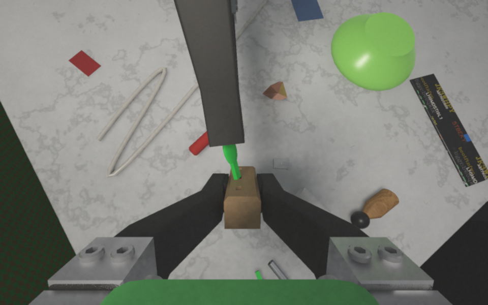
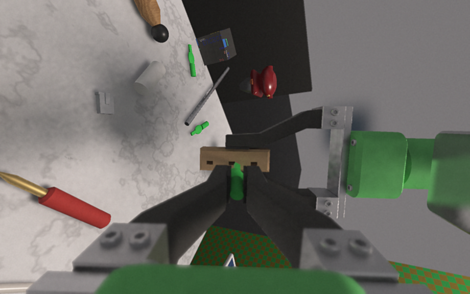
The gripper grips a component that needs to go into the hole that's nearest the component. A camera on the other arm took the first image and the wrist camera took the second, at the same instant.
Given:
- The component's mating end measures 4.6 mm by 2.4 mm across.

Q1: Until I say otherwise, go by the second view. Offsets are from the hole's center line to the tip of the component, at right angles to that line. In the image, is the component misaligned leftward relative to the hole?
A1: No
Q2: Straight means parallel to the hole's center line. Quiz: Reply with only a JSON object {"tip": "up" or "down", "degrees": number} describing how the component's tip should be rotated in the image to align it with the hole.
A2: {"tip": "down", "degrees": 14}
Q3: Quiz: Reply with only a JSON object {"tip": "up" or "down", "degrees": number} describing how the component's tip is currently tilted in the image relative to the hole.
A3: {"tip": "up", "degrees": 14}
